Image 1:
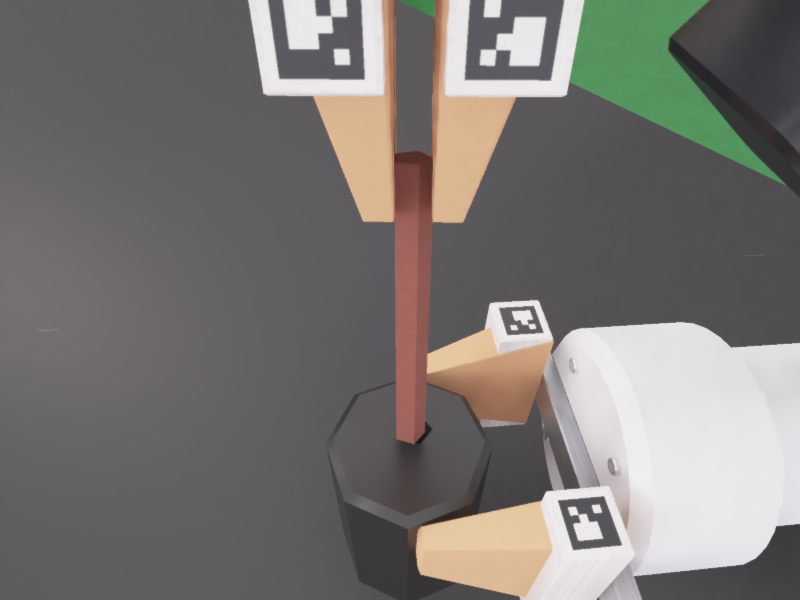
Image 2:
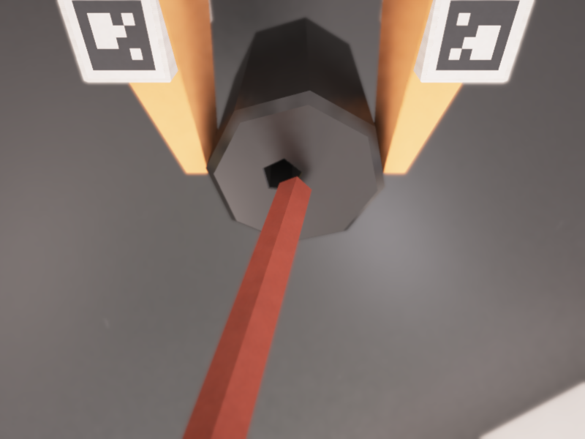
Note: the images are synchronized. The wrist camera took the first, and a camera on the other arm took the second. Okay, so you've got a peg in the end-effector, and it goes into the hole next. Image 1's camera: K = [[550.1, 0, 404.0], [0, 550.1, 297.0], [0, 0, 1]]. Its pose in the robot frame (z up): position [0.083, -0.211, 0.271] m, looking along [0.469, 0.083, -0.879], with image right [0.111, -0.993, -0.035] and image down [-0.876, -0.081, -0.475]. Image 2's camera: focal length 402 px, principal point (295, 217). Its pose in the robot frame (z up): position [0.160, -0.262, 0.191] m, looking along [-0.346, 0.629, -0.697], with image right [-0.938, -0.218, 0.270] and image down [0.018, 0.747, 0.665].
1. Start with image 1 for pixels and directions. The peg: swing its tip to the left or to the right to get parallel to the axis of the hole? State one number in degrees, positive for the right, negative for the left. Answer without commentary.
0

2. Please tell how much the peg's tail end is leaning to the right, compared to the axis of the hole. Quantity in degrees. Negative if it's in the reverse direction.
0

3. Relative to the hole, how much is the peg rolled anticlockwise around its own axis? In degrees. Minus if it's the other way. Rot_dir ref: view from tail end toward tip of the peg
0

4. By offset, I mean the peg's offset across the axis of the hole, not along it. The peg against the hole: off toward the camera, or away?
toward the camera

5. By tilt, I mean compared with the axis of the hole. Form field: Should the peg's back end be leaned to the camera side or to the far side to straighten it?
The back end should be leaned 10° to the camera side.

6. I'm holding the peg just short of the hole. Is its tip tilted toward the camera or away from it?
Toward the camera.

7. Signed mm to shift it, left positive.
-1.5 mm

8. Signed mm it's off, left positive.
1.5 mm
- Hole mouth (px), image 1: (414, 428)
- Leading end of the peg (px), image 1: (409, 433)
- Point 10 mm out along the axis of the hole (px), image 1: (414, 409)
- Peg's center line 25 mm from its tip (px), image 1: (410, 368)
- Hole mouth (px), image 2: (282, 176)
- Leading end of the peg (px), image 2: (295, 189)
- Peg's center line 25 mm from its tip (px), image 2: (274, 255)
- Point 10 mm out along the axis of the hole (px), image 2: (280, 199)
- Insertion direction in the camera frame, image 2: [0.00, -0.64, 0.77]
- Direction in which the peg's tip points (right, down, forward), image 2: [0.18, -0.61, 0.77]
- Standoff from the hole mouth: 3.5 mm
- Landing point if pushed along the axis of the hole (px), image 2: (295, 182)
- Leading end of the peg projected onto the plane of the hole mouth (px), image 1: (409, 439)

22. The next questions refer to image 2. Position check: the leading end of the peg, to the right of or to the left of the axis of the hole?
Right
